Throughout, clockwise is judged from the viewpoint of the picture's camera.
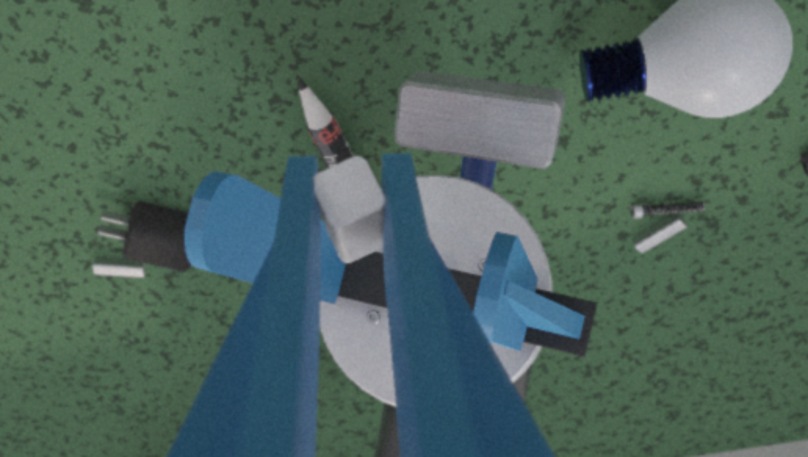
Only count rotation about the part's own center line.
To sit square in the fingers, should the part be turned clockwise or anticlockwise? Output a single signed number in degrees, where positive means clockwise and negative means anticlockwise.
24

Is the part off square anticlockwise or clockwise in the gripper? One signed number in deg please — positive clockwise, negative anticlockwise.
-24
